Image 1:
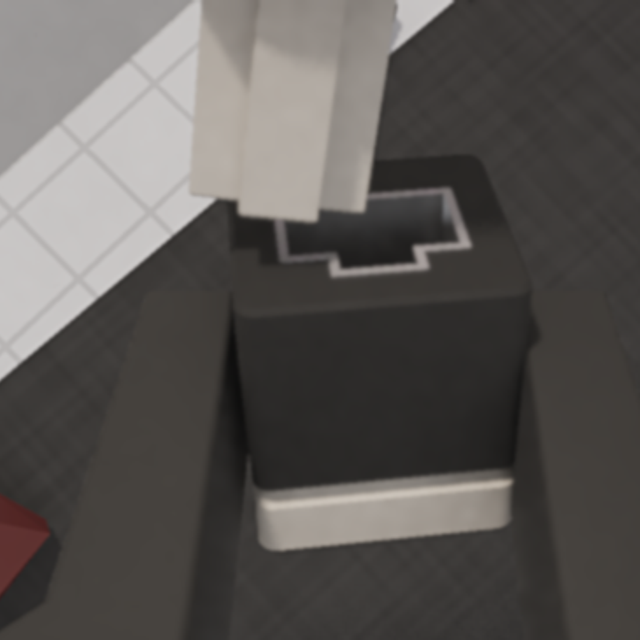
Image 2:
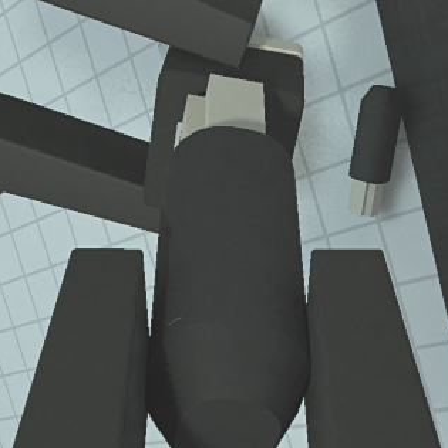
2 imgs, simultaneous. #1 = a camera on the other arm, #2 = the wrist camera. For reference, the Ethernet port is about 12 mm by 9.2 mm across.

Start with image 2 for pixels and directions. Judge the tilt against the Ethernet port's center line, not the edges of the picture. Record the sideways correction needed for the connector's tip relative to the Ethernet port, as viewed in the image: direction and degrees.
Right, 5°
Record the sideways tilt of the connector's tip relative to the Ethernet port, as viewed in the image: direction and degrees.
Left, 5°
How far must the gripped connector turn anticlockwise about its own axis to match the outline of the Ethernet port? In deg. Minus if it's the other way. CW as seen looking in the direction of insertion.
2
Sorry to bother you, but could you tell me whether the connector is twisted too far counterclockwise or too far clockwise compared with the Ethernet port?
Clockwise
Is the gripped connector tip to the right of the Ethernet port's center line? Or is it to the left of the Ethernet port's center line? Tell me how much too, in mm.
0 mm
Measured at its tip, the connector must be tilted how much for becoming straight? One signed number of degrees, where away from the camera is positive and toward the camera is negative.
+10°
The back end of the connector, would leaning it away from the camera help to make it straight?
No
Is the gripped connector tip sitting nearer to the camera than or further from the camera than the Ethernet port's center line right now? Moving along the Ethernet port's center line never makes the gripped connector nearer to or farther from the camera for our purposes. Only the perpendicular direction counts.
nearer
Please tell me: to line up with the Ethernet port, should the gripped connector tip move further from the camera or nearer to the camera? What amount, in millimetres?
6 mm further
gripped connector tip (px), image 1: (275, 185)
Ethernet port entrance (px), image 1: (369, 224)
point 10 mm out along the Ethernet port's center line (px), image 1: (366, 91)
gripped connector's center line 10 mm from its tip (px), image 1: (291, 40)
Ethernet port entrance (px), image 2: (220, 153)
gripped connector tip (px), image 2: (227, 118)
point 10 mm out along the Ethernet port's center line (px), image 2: (215, 184)
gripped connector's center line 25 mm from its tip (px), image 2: (226, 240)
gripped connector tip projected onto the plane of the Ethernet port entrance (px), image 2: (228, 108)
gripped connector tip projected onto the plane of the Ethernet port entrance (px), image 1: (278, 230)
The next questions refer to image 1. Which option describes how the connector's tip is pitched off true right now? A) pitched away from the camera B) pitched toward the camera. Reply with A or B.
B
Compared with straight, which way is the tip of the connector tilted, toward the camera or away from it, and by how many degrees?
Toward the camera, 6°
